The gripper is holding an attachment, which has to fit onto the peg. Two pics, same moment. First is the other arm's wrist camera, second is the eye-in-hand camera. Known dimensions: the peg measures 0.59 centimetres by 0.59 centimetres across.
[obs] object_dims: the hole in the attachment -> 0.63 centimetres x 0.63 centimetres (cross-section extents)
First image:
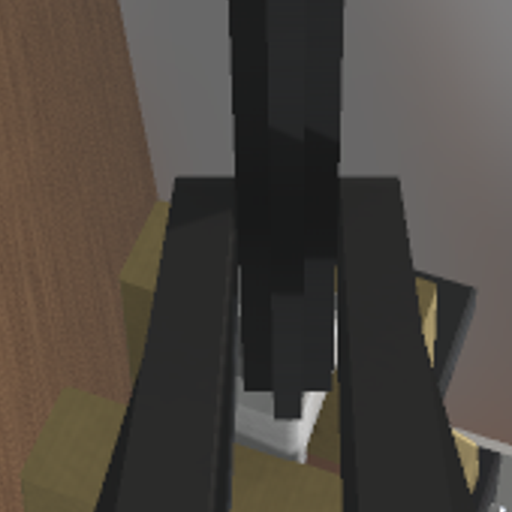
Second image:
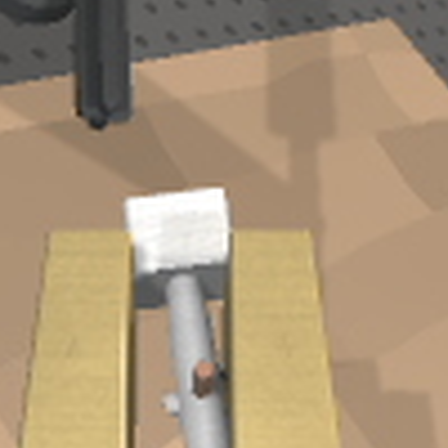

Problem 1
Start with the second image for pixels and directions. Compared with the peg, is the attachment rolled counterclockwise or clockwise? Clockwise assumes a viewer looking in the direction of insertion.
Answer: Counterclockwise
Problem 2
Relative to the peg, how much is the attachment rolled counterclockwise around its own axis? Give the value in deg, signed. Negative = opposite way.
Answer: 20
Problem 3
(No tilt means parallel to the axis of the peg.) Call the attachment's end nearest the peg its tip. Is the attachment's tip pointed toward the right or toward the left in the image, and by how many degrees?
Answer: Toward the left, 5°
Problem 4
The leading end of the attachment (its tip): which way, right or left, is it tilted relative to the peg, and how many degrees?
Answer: Left, 5°
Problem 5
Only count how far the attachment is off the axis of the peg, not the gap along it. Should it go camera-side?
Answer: Yes.
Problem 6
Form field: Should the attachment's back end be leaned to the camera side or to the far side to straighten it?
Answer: The back end should be leaned 2° to the camera side.
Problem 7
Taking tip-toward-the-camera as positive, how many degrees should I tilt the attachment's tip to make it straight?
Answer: -2 degrees
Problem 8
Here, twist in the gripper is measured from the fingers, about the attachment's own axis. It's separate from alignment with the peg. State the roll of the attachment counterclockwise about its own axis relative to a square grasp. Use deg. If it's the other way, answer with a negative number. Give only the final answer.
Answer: 0
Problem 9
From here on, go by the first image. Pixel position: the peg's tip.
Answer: x=288, y=384
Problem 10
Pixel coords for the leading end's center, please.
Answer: x=251, y=336
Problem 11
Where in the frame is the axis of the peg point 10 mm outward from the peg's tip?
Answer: x=288, y=452
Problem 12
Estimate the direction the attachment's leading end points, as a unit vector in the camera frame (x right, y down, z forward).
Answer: [0.00, -0.59, -0.81]
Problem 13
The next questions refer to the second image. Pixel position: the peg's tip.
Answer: x=103, y=120
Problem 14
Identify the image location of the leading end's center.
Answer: x=173, y=213
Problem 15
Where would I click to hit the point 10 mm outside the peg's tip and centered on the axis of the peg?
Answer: x=106, y=202
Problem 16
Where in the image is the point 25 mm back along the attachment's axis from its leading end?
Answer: x=205, y=431
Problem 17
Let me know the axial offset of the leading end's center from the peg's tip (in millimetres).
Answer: 8.8 mm
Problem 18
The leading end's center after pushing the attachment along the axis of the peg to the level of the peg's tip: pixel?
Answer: x=169, y=143
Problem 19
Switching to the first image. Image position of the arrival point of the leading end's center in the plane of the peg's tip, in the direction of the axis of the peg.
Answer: x=249, y=272
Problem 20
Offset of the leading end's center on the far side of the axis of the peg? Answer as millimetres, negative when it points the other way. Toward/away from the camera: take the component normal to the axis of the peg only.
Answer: 8.5
